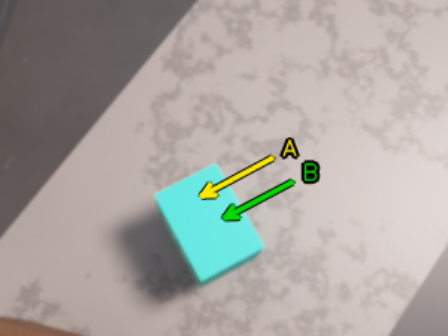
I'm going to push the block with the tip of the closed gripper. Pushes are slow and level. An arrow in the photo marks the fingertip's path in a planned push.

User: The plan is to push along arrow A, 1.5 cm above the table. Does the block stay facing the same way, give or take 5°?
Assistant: No.
